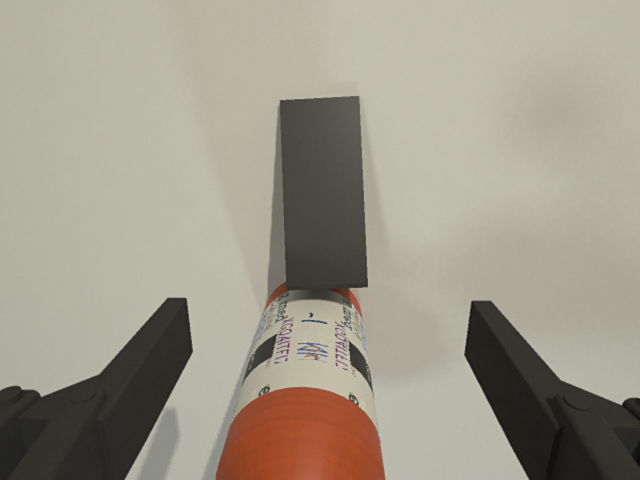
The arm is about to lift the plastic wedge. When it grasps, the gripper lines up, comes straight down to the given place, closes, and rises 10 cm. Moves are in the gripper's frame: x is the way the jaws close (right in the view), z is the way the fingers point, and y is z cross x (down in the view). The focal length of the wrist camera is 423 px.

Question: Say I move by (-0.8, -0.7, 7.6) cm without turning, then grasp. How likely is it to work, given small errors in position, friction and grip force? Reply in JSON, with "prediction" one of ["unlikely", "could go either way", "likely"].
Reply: {"prediction": "likely"}

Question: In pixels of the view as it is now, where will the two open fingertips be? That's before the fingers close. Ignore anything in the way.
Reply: (221, 230) and (403, 231)

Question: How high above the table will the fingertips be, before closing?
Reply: 1.3 cm
